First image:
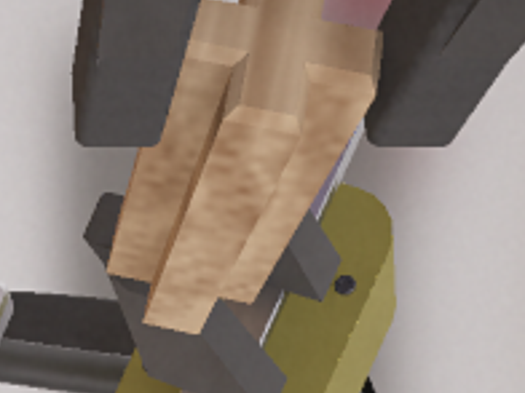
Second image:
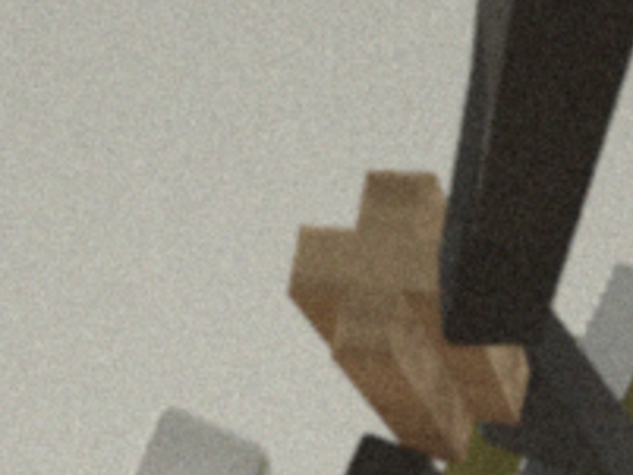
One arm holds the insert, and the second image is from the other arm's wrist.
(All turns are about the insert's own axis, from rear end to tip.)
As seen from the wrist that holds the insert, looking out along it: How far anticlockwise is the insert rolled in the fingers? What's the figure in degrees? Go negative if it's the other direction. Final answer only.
-14

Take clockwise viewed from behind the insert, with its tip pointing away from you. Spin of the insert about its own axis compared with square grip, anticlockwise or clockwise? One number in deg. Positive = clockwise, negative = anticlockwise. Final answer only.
14

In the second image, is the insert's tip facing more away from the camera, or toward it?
toward

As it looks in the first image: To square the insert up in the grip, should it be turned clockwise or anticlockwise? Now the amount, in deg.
14° anticlockwise
